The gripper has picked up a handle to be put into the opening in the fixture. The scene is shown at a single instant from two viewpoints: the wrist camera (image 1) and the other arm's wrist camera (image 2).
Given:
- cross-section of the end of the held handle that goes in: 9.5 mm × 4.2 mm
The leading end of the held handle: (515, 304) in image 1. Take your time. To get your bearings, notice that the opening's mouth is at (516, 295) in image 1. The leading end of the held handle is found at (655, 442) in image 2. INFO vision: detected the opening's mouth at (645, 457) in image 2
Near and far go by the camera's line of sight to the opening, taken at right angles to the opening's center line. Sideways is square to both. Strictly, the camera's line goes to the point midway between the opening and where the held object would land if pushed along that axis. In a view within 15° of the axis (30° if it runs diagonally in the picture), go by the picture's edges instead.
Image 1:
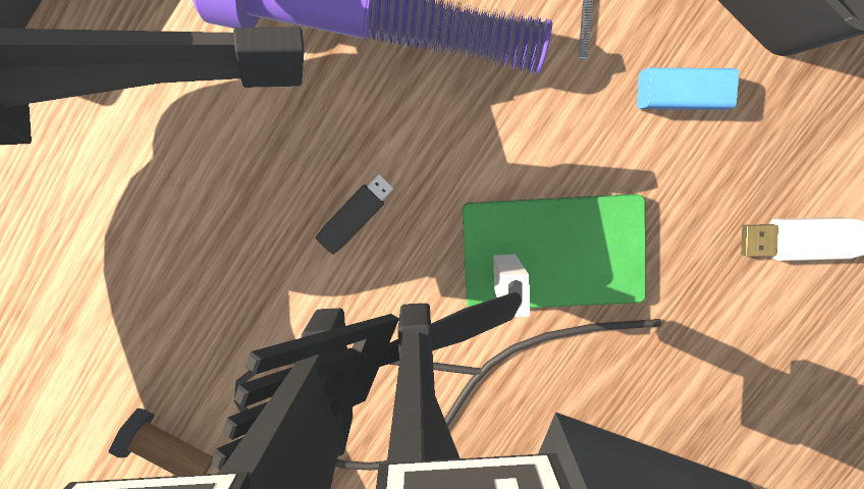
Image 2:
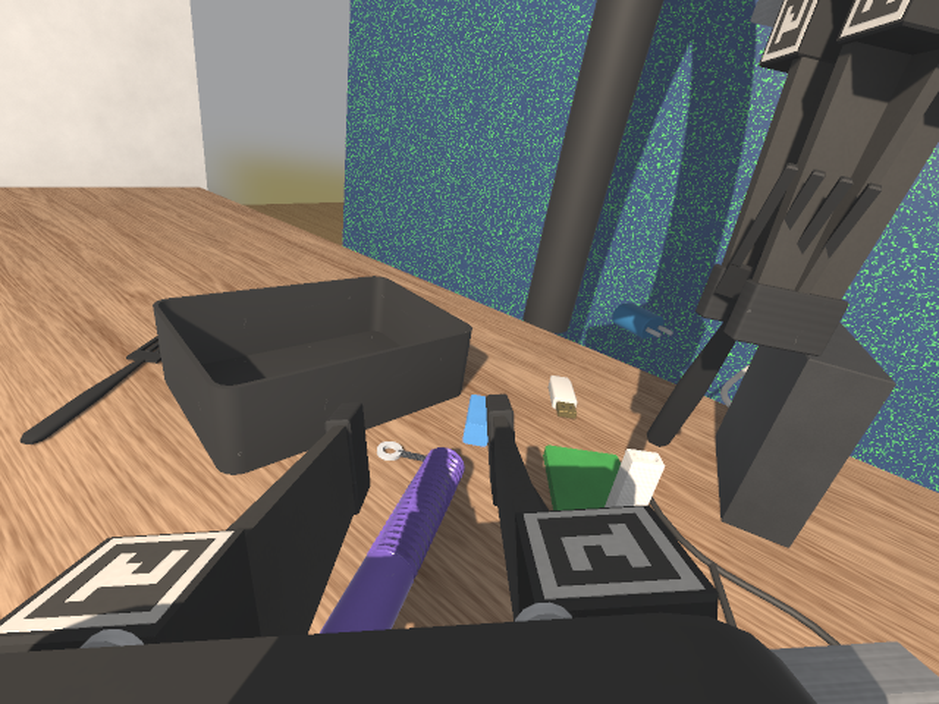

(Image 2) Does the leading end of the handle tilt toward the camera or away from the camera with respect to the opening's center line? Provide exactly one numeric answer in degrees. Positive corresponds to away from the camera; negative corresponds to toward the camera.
25.1
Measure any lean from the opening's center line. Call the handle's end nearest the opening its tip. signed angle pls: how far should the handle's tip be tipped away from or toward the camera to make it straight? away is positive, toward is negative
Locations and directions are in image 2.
-25.1°
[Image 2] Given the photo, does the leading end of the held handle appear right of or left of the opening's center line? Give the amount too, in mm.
Right, 1.2 mm
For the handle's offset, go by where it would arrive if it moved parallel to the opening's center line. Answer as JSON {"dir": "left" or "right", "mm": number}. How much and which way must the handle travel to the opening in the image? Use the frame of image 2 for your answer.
{"dir": "left", "mm": 1.2}
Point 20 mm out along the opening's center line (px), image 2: (661, 418)
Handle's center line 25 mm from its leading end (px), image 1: (486, 316)
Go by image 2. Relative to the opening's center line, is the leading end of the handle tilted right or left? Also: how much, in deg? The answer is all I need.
Left, 5.9°
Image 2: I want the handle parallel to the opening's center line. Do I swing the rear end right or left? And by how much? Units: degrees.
Left, 5.9°
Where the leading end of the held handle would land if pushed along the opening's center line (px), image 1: (512, 298)
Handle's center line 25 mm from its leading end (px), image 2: (676, 410)
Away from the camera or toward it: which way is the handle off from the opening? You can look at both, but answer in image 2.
toward
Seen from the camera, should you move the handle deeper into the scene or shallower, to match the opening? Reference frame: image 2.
Deeper
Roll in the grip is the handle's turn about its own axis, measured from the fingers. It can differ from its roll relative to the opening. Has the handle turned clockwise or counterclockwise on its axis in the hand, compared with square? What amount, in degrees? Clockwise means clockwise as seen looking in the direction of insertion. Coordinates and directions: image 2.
Clockwise, 28.3°
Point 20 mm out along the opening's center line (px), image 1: (523, 311)
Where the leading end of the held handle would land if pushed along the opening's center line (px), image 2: (648, 459)
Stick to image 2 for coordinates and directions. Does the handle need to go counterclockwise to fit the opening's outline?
Yes
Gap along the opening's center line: 8.8 mm
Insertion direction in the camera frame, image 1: [0.03, -0.15, 0.99]
